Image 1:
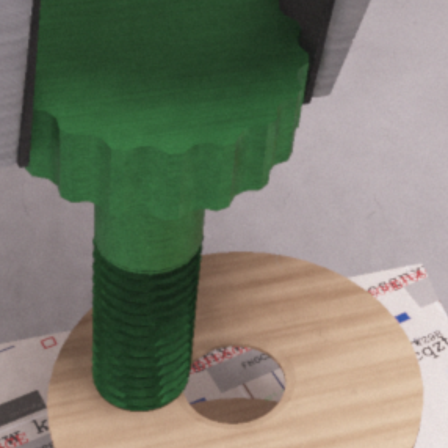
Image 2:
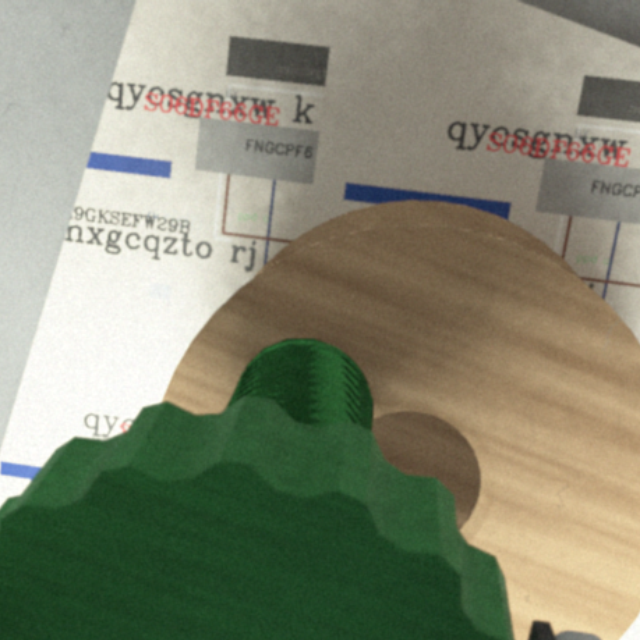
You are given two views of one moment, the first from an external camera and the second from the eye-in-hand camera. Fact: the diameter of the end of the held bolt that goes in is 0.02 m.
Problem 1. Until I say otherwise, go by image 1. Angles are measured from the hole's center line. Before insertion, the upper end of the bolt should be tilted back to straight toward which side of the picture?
Left

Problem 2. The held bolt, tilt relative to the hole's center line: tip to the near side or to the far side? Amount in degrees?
Far side, 4°

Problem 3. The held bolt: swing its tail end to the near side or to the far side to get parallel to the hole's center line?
Far side
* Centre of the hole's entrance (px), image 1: (234, 379)
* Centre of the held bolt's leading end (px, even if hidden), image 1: (141, 373)
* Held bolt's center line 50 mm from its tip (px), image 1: (150, 204)
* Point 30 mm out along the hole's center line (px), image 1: (237, 276)
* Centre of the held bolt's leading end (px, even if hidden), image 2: (303, 404)
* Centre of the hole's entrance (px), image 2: (407, 484)
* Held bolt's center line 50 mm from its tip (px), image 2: (264, 553)
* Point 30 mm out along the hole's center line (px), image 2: (404, 554)
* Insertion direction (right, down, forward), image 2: [0.14, -0.32, 0.94]
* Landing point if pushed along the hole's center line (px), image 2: (304, 403)
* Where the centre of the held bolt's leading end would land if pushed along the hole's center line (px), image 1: (141, 376)
